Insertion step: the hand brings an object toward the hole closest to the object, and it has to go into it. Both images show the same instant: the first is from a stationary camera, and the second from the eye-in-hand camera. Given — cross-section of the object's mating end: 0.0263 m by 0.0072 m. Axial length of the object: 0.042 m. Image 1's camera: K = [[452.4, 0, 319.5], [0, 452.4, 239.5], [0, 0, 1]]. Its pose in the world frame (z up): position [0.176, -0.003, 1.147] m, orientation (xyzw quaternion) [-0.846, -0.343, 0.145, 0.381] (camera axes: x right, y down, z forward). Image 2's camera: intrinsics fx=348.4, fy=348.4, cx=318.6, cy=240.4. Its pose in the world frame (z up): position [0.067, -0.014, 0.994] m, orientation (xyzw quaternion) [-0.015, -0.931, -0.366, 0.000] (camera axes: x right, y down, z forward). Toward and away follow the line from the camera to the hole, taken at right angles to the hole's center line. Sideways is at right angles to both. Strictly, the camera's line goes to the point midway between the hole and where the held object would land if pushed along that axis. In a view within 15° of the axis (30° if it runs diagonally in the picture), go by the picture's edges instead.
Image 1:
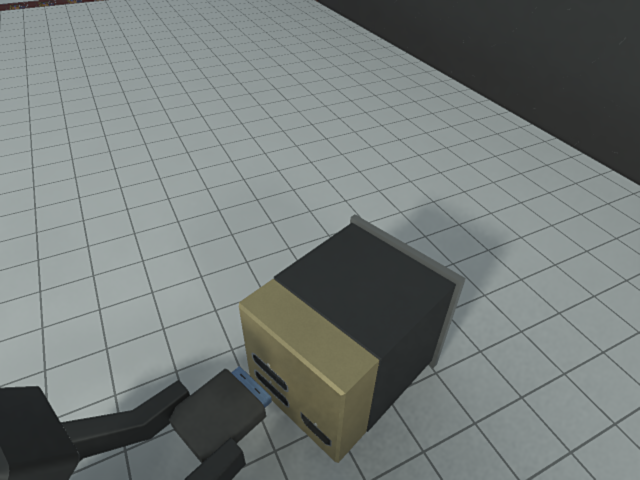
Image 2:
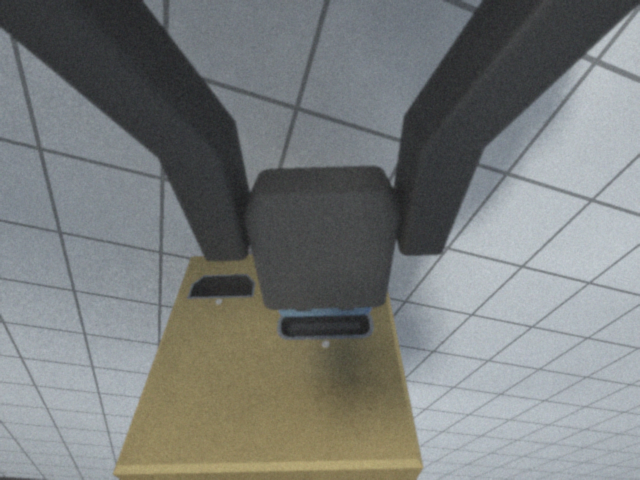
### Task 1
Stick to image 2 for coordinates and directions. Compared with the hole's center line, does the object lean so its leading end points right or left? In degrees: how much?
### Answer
0°
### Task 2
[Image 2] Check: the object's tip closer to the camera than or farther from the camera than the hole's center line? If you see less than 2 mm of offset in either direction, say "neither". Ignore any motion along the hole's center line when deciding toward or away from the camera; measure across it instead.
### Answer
neither
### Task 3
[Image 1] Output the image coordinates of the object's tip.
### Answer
[255, 383]
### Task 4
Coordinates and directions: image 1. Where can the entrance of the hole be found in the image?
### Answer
[269, 371]
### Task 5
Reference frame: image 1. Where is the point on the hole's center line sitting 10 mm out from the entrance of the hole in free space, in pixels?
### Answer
[255, 384]
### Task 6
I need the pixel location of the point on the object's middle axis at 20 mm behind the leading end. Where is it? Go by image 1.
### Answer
[224, 409]
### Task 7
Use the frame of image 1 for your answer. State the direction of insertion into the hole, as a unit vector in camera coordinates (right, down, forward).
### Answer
[0.69, -0.47, 0.55]
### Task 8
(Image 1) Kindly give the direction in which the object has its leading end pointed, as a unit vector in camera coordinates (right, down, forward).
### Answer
[0.69, -0.47, 0.55]
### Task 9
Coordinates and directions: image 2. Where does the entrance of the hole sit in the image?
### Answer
[325, 324]
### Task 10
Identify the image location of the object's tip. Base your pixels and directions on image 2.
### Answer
[324, 305]
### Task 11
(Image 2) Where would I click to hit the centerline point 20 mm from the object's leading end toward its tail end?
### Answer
[323, 256]
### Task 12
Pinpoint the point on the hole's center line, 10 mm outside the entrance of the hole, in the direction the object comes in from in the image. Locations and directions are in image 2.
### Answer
[324, 304]
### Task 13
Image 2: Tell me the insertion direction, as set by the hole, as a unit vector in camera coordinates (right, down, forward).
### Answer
[0.03, 0.73, 0.68]
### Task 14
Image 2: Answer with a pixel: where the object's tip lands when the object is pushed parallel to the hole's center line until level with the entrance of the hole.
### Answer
[325, 325]
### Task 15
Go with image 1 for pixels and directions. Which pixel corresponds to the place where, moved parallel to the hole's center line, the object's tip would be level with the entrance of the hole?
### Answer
[269, 371]
